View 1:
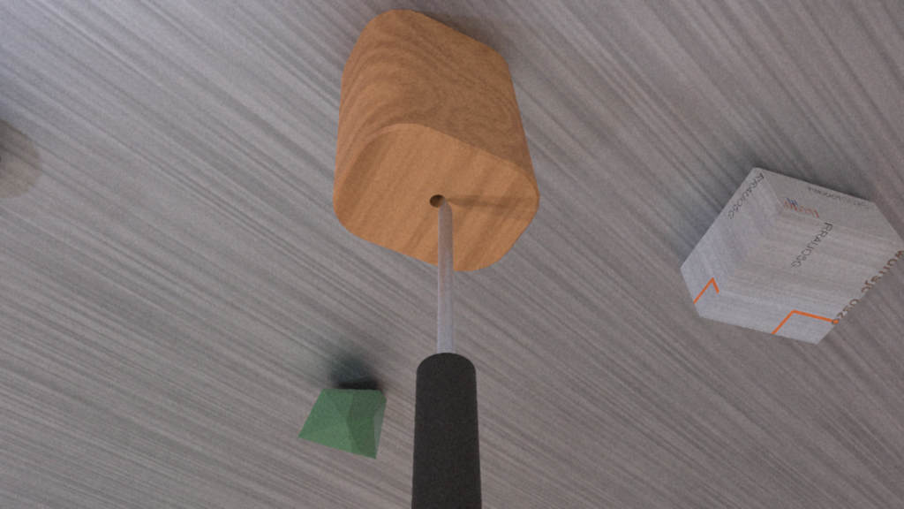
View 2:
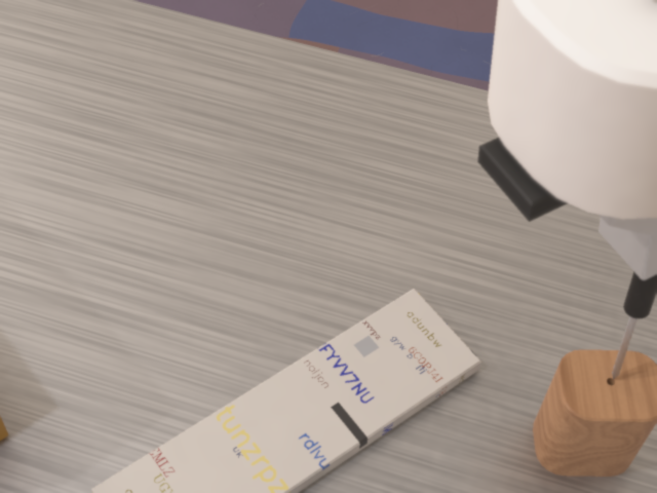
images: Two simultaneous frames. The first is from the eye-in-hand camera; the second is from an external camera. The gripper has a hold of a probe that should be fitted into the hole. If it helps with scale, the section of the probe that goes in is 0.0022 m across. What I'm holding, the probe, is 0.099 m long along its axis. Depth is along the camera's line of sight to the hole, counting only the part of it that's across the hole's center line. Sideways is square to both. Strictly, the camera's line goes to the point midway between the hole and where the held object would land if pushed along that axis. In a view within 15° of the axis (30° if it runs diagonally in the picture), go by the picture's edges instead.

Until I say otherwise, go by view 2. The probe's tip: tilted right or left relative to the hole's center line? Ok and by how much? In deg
right, 5 degrees
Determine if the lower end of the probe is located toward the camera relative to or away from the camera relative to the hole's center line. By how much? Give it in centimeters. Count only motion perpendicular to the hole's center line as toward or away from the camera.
away, 0.12 cm
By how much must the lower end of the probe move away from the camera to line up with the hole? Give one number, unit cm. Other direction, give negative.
-0.12
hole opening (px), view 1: [437, 201]
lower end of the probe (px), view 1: [445, 200]
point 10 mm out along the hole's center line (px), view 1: [441, 241]
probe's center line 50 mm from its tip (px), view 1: [446, 447]
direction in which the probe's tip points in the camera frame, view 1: [-0.01, -0.61, 0.79]
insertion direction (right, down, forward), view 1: [-0.07, -0.66, 0.75]
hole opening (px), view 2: [610, 381]
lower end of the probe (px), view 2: [613, 379]
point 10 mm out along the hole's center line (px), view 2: [619, 365]
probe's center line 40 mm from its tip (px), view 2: [637, 305]
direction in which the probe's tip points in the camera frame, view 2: [0.04, 0.61, 0.80]
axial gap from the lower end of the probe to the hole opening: 0.02 cm
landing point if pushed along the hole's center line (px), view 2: [613, 379]
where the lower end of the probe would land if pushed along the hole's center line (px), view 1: [445, 199]
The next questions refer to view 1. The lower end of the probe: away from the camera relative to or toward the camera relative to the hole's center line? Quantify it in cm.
toward, 0.02 cm
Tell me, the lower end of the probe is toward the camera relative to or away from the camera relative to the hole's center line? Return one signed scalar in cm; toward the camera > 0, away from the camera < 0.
0.02
